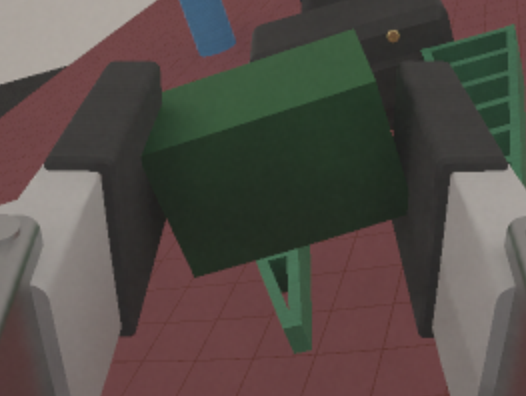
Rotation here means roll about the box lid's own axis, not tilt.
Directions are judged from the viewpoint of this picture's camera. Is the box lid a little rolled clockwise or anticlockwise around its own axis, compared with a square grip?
anticlockwise

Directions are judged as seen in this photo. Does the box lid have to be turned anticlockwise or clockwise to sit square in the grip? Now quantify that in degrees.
18° clockwise
